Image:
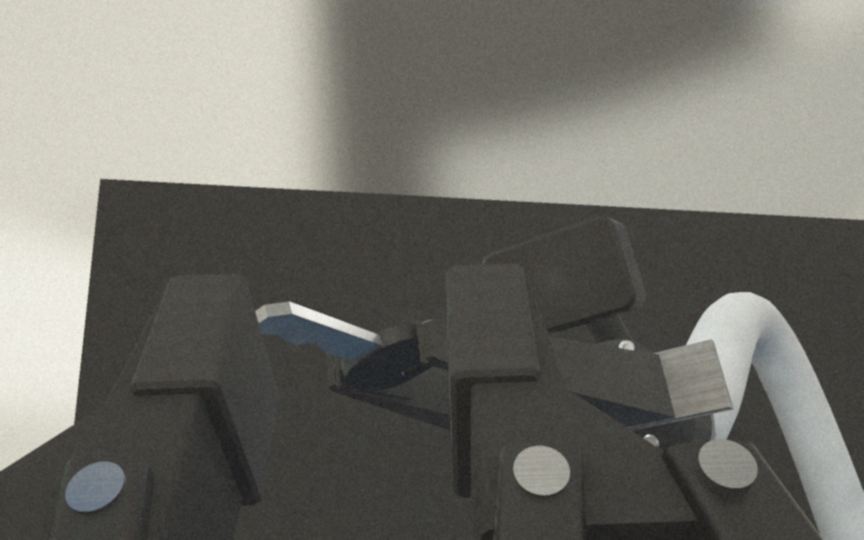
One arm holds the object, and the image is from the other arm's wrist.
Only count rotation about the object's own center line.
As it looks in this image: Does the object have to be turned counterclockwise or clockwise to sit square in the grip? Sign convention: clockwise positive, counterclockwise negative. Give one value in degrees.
15
